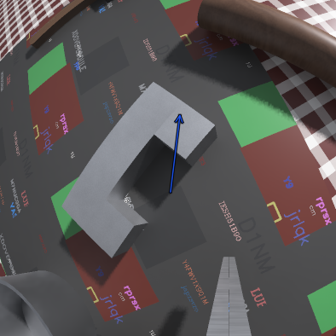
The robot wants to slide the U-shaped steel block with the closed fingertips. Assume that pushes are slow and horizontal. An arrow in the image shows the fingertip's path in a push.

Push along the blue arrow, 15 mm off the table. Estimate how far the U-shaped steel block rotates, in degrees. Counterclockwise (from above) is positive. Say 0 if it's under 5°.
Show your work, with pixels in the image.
The push goes from (170, 192) to (179, 115).
In the image, it goes mostly up.
The center of mass is at (131, 165).
The push's line passes right of the center of mass.
Pushing up, right of the center of mass, turns it counterclockwise.
Answer: 24
